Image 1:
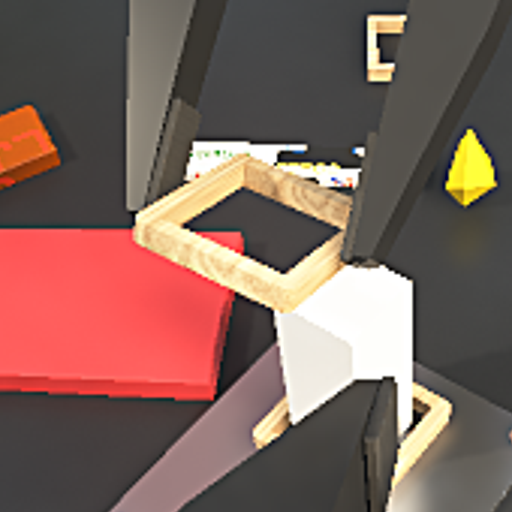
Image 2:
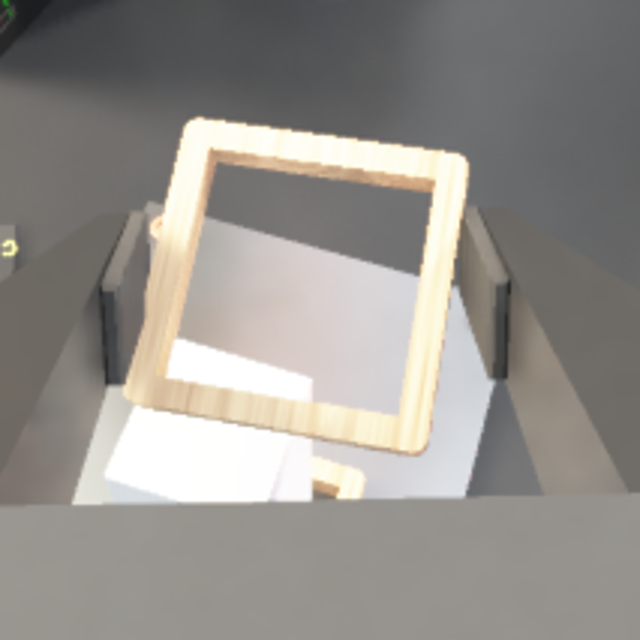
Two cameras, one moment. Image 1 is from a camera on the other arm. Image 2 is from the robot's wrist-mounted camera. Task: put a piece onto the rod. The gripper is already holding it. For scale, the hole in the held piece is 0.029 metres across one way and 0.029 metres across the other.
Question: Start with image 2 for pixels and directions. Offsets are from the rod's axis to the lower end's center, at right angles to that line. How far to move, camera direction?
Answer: 8.0 mm toward the camera.
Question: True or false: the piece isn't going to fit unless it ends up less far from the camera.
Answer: True
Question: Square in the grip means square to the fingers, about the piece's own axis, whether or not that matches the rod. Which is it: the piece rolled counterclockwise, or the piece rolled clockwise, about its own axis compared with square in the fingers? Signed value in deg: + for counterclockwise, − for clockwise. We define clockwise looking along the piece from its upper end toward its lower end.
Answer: -12
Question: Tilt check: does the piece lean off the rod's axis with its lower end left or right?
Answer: Right
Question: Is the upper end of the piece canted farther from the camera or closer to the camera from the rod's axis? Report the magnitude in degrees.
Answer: Closer, 15°
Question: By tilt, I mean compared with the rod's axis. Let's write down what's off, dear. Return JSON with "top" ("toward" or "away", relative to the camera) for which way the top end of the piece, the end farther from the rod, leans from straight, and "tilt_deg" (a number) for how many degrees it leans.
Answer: {"top": "toward", "tilt_deg": 15}
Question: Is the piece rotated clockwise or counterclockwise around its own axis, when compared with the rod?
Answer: Counterclockwise
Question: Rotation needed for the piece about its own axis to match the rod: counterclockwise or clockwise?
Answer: Clockwise
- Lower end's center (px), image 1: [260, 238]
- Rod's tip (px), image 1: [341, 290]
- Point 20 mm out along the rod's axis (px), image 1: [337, 221]
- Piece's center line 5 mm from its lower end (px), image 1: [262, 216]
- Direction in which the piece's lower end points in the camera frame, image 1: [-0.23, 0.81, 0.54]
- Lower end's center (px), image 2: [303, 286]
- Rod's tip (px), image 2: [210, 426]
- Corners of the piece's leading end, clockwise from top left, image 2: [195, 132], [469, 170], [426, 460], [130, 407]
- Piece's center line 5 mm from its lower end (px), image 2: [299, 275]
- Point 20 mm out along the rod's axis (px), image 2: [198, 358]
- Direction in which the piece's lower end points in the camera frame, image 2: [0.10, 0.37, 0.92]
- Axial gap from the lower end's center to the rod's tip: 20.8 mm
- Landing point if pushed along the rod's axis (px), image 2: [305, 361]
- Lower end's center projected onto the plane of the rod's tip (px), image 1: [270, 309]
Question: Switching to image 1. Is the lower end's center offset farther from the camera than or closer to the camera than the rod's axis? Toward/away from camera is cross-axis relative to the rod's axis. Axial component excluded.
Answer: Closer
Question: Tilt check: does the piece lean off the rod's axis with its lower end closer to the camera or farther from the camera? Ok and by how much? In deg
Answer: Closer, 11°
